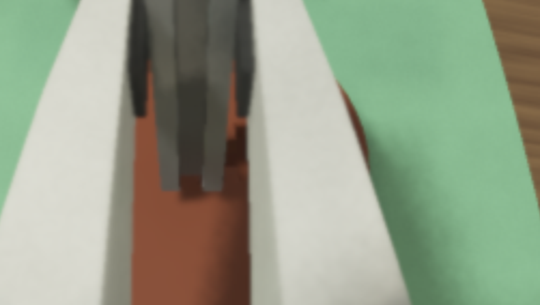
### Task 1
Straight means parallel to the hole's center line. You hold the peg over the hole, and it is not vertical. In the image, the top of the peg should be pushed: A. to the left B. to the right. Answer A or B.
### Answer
A
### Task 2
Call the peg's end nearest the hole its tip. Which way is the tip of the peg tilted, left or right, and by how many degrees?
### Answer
Left, 3 degrees
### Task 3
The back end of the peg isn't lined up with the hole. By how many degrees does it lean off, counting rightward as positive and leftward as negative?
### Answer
+3°
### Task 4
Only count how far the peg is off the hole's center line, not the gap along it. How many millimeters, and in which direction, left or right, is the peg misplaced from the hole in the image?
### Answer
8 mm, left
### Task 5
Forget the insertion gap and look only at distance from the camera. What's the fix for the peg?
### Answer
Move it away from the camera.
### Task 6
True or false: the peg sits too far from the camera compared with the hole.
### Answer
False
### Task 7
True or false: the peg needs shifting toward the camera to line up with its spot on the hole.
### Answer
False
